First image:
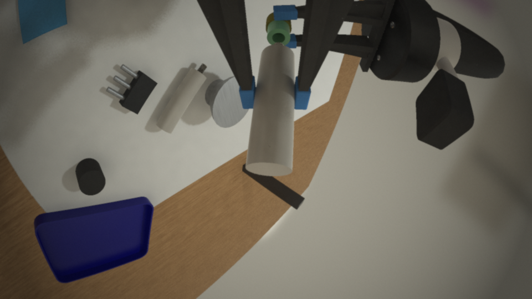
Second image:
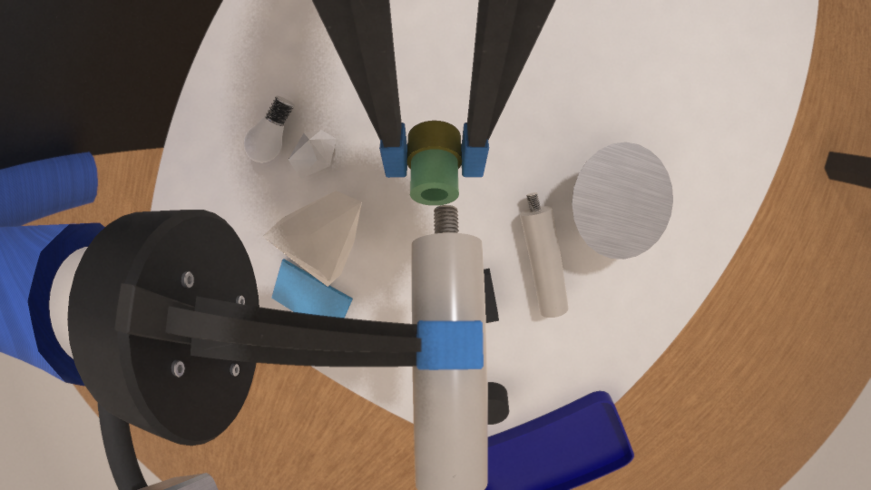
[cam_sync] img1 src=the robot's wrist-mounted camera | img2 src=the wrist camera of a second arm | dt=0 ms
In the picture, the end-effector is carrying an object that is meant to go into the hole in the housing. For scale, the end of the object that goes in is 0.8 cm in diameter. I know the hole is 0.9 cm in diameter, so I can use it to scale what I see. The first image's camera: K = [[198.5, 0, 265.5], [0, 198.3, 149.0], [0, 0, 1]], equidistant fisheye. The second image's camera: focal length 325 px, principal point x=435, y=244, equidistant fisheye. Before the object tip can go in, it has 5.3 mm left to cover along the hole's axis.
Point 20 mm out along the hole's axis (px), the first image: x=278, y=55
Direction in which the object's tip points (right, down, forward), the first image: [0.08, -0.92, 0.37]
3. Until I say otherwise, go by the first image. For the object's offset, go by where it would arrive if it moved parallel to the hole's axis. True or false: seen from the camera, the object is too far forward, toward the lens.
False
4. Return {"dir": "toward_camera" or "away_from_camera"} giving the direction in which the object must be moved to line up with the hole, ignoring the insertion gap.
{"dir": "toward_camera"}
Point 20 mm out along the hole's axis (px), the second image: x=434, y=253
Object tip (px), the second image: x=445, y=209
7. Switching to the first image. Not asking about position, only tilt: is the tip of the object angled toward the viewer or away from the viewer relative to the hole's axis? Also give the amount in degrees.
1° toward
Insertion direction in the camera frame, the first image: [0.04, -0.92, 0.39]
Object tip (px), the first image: x=278, y=46
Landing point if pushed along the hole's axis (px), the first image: x=278, y=42
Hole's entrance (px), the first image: x=278, y=38
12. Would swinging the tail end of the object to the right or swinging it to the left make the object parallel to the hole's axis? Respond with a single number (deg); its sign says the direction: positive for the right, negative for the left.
2
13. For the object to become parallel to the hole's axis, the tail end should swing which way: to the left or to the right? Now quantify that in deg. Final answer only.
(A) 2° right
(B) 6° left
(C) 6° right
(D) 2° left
A
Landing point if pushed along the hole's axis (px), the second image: x=445, y=195
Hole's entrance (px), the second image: x=434, y=194
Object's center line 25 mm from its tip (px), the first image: x=276, y=71
